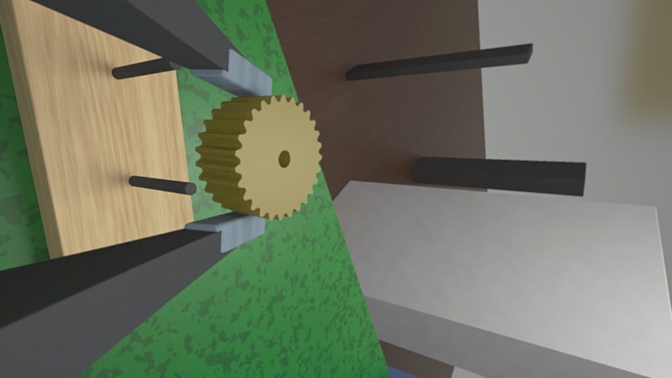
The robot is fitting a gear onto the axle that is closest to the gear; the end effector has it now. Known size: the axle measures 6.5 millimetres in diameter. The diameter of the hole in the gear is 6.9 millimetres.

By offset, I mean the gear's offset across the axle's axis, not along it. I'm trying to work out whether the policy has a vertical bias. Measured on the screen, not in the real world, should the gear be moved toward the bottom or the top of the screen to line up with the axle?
Bottom

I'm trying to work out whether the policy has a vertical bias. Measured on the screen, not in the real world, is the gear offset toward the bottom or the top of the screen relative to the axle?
Top

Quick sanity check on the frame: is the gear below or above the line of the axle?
Above

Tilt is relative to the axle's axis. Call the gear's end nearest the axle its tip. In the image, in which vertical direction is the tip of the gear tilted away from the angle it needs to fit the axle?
Up

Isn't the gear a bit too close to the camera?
Yes
